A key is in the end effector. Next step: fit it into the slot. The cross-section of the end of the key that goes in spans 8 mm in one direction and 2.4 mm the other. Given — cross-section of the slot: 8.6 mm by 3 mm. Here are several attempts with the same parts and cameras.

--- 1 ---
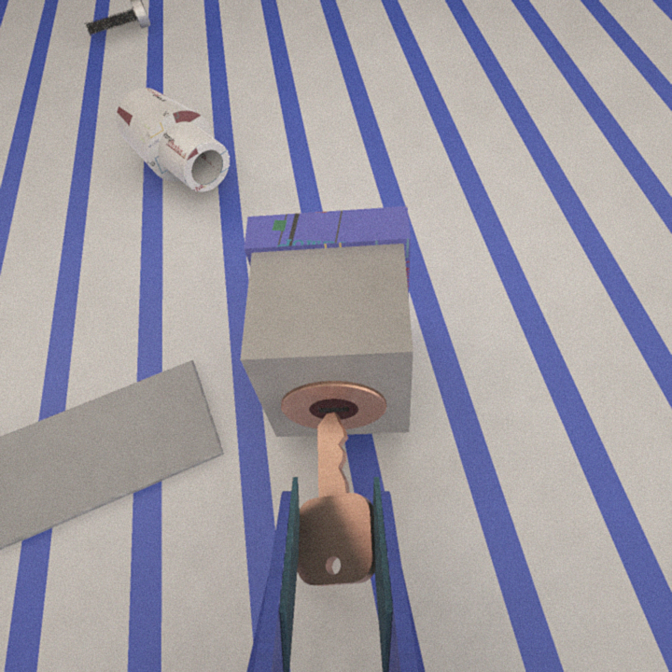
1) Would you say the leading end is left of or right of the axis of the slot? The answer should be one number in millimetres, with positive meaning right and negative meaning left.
-0.4

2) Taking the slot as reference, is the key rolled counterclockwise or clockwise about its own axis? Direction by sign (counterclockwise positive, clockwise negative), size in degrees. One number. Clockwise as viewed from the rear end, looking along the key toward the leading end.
22

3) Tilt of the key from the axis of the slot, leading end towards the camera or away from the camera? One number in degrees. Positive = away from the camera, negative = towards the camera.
-4

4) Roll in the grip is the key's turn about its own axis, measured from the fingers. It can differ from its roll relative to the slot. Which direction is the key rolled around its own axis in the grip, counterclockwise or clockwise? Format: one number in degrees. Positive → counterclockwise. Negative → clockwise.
28

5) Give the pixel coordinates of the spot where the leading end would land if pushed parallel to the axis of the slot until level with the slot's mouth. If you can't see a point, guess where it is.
[332, 404]

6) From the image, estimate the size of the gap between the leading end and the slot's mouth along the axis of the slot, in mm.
3.1

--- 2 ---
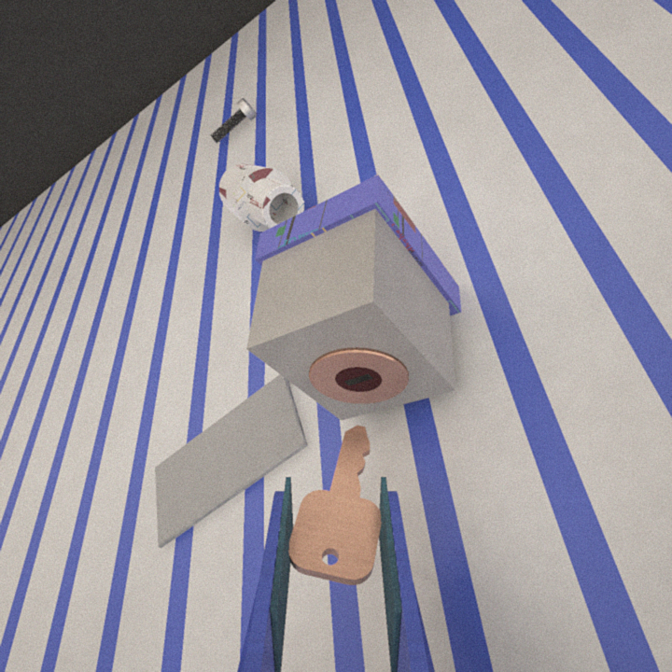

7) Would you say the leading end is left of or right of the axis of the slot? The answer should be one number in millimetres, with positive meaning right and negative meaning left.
1.2

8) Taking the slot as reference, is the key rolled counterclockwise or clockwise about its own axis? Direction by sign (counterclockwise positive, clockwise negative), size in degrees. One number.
-34

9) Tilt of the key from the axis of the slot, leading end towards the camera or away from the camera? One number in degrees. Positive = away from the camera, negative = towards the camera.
9

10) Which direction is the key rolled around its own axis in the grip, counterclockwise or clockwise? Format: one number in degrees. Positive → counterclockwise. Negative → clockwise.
-1

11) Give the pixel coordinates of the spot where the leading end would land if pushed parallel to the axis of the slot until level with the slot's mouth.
[362, 382]

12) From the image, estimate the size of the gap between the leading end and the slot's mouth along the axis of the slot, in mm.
15.3

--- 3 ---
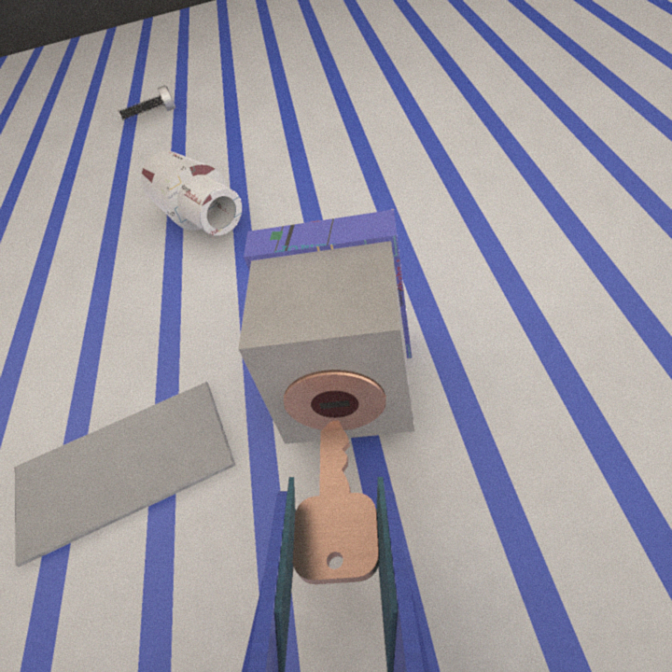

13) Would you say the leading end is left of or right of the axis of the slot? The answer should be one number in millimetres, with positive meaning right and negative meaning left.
0.2

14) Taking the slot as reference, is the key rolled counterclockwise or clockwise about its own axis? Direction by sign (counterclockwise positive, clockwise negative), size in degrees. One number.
0

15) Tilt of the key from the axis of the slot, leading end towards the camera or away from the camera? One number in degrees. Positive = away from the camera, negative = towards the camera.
0

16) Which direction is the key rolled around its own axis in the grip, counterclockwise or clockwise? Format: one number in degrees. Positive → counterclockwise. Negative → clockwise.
10

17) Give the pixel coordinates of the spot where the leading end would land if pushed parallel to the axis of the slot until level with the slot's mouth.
[335, 404]

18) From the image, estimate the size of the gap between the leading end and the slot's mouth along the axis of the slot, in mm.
6.4

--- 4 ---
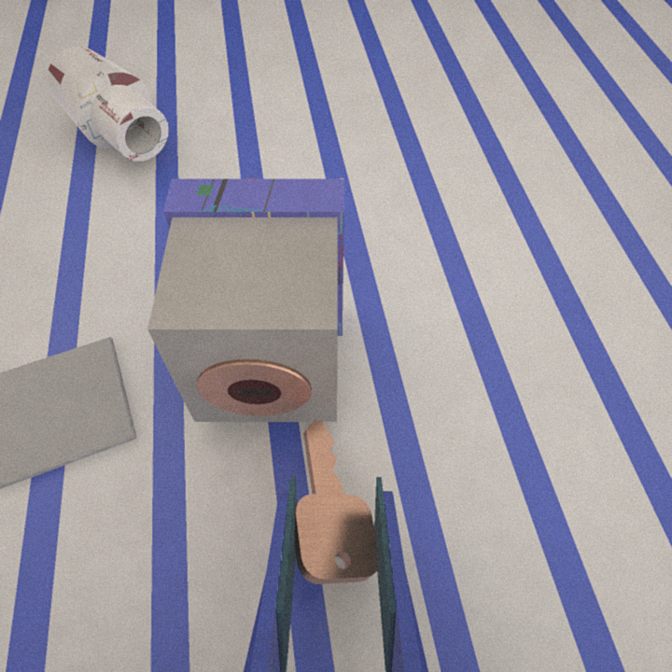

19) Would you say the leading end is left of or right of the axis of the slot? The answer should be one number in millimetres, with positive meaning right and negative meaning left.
17.1

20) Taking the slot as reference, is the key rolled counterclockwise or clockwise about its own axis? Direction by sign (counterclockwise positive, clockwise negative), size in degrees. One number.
-23

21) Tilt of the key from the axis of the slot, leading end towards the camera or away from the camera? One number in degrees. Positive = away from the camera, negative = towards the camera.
7

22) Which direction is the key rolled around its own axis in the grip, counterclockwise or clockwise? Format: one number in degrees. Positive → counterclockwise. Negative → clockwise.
-22

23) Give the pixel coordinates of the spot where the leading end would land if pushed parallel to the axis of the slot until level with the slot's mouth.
[316, 415]

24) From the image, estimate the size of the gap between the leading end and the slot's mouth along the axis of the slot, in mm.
2.3
